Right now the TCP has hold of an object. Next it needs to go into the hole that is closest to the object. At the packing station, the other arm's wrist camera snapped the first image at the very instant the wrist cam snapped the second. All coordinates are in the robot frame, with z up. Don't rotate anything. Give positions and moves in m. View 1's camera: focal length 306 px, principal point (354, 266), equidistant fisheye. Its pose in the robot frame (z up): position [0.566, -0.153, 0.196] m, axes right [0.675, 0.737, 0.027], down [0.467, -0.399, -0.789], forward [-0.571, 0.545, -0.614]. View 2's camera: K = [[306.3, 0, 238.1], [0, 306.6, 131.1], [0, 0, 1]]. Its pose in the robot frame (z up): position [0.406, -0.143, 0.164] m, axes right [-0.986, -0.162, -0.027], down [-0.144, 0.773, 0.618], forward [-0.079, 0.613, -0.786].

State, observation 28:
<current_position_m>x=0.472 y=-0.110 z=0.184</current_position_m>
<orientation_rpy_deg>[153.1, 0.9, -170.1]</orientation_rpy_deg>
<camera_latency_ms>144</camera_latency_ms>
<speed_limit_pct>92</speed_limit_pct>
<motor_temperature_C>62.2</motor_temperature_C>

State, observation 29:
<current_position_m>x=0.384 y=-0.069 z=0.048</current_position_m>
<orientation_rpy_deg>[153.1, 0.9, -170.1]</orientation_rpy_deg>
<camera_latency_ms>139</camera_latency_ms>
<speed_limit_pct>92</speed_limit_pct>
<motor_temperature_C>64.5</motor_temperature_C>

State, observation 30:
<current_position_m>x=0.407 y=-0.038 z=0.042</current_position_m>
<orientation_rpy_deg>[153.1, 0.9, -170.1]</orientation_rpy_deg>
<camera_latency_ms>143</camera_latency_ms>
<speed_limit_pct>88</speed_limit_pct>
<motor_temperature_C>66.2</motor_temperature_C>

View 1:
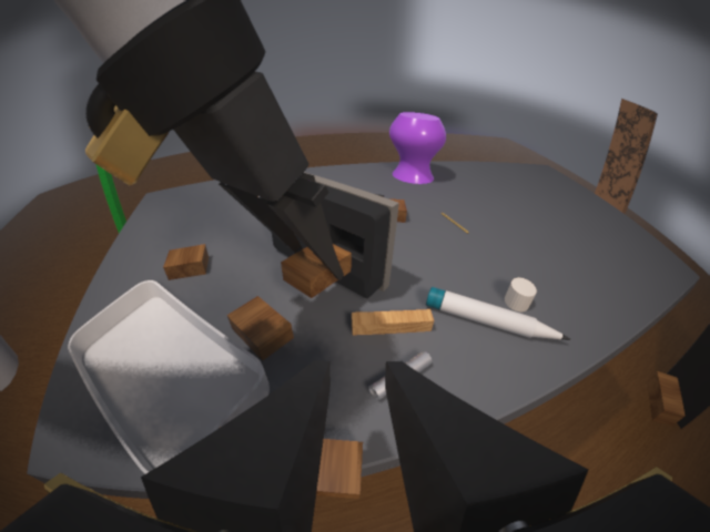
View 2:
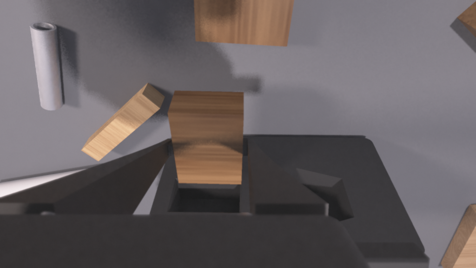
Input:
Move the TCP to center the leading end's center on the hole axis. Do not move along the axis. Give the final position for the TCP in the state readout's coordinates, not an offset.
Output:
x=0.409 y=-0.038 z=0.051
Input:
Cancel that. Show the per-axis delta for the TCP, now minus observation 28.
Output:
x=-0.065 y=0.072 z=-0.142
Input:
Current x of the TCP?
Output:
0.407
